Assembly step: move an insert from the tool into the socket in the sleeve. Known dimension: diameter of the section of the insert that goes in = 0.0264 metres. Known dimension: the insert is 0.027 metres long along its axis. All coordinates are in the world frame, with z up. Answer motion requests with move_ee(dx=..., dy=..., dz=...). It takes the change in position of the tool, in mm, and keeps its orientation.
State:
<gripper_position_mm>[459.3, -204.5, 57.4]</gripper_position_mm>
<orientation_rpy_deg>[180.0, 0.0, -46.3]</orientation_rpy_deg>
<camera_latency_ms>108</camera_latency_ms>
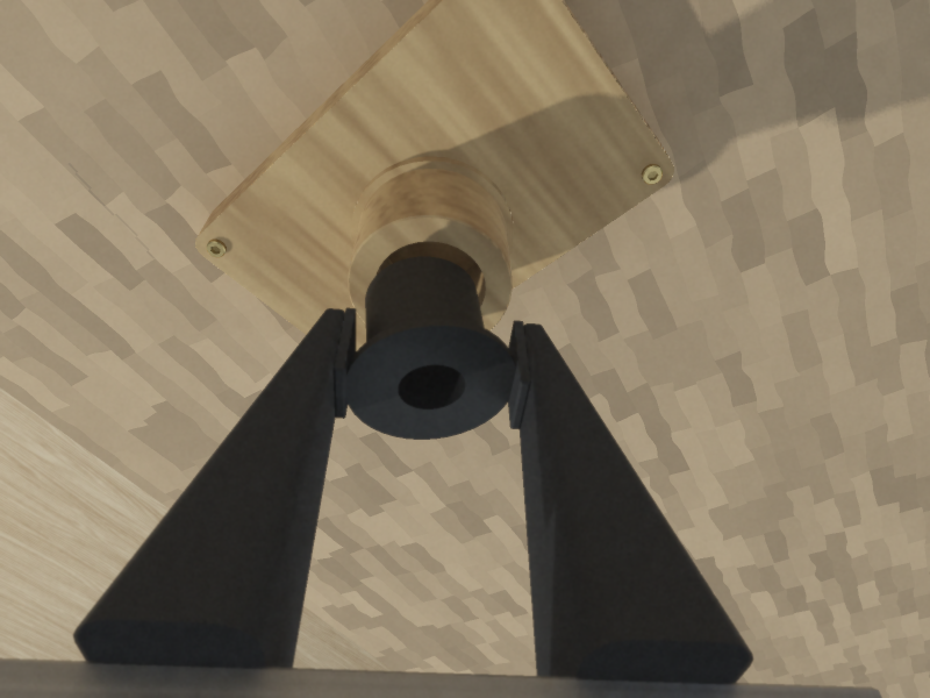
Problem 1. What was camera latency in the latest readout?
108 ms

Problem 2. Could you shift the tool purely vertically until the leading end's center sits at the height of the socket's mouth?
move_ee(dx=0.0, dy=0.0, dz=-5.2)
